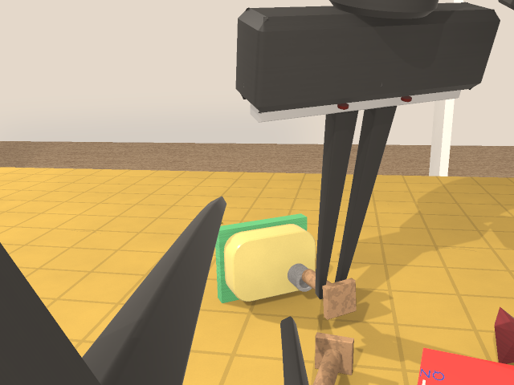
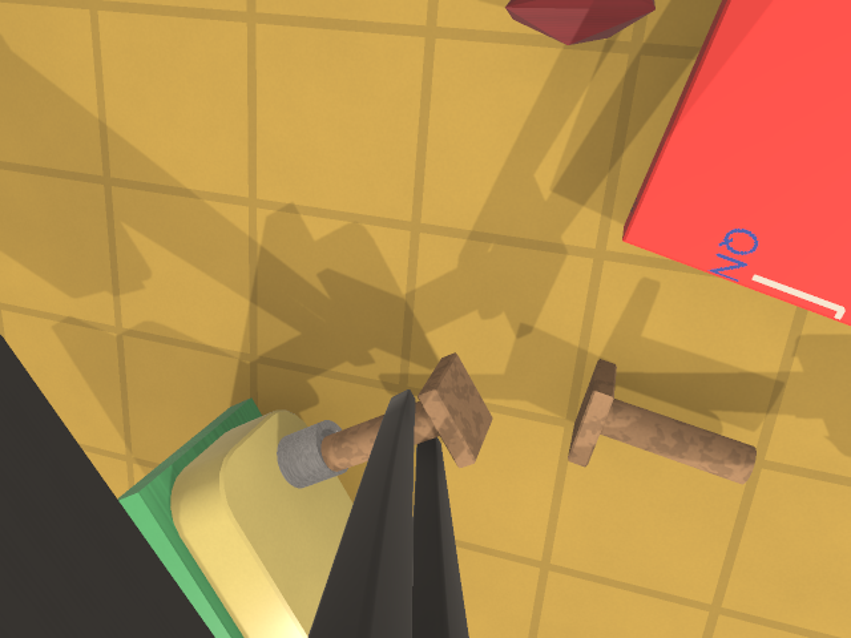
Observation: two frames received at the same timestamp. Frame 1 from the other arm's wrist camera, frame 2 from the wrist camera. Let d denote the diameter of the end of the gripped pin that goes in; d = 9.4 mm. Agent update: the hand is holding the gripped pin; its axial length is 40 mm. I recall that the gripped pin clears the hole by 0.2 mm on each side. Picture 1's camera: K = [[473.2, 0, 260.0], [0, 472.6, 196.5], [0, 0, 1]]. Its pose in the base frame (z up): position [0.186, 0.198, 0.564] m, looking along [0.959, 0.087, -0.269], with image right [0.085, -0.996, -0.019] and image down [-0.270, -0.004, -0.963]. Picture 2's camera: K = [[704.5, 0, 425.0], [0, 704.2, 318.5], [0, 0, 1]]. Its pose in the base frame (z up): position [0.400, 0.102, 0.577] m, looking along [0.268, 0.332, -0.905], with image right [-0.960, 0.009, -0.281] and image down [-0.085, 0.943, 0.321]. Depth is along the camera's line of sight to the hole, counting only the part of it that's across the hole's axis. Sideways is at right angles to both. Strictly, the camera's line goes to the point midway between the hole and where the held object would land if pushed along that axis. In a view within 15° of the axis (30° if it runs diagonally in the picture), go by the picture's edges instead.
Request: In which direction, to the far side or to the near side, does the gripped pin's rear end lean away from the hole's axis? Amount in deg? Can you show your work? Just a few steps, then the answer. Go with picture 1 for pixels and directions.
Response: Tip at (308, 275)
30 mm back along its center line: (333, 293)
If it were straight, that would be at (332, 295)
The difference has a component of 0.9 px to the near side
At about 1.31 px/mm, that's 0.9 / 1.31 = 0.7 mm
Its rear end leans asin(0.7 / 30) = 1° that way, so its tip points to the far side
So: near side, 1°
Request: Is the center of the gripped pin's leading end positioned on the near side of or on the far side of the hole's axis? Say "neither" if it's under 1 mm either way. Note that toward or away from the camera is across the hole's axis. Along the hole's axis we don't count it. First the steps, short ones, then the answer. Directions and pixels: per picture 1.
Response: Picture 1: tip at (308, 275), hole at (306, 281)
Picture 2: tip at (333, 453), hole at (333, 446)
Let g be the gap along the axis, d the offset away from picture 1's camera, and s the offset downward in picture 1
s ≈ -3.5 mm
In picture 1 it looks -1.3 mm out along the axis: 0.62 g + 0.79 d + 0.01 s = -1.3
In picture 2 it looks 1.5 mm across the axis (down is positive): -0.9 d + 0.44 s = 1.5
Solving: g = 2.3 mm, d = -3.4 mm
So: near side
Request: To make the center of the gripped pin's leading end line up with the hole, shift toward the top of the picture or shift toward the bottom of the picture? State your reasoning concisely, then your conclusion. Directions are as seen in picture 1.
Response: Tip at (308, 275), hole at (306, 281)
Gap along the axis ≈ 2.2 mm
Pushed straight in, it lands at (306, 274)
Its miss has a component of 5.3 px toward the top of the picture
Scale that way ≈ 1.54 px/mm
Offset = 5.3 / 1.54 = 3.4 mm
So: down
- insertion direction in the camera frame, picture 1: [-0.40, -0.24, 0.89]
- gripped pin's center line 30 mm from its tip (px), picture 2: (431, 417)
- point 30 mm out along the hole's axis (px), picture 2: (430, 409)
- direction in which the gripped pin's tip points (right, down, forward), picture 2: [-0.83, 0.36, 0.43]
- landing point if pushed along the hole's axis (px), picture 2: (326, 456)
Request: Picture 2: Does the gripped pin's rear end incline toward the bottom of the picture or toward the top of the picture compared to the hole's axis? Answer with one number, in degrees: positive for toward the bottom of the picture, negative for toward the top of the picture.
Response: +1
